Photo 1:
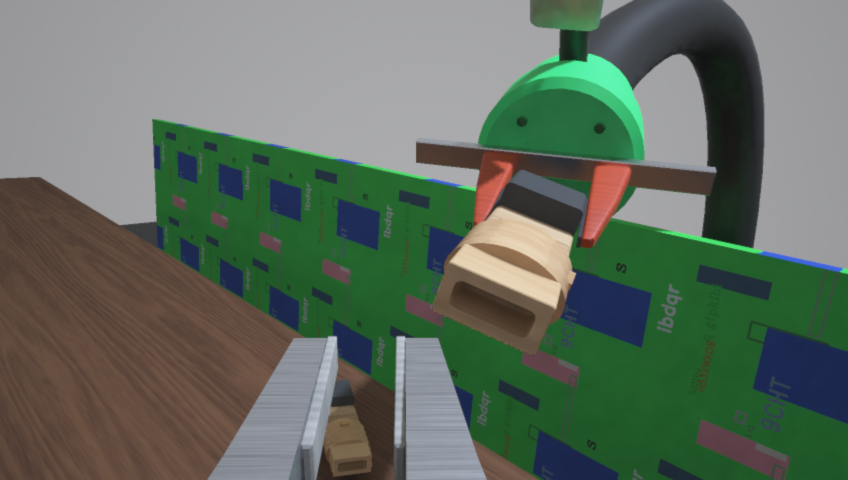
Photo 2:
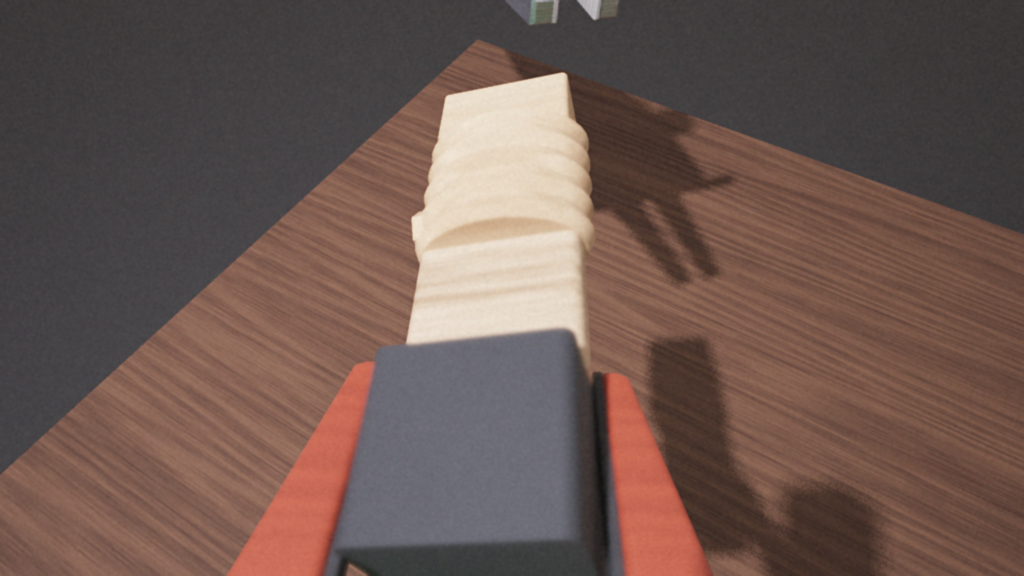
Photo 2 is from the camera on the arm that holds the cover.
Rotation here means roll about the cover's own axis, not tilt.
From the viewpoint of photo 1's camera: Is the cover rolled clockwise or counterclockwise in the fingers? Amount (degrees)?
Clockwise, 15.3 degrees
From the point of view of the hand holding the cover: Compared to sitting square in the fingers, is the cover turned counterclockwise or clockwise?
Counterclockwise
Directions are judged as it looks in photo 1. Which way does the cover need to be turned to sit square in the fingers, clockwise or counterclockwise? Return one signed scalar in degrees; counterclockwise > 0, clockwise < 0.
+15.3
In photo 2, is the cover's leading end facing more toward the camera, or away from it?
Away
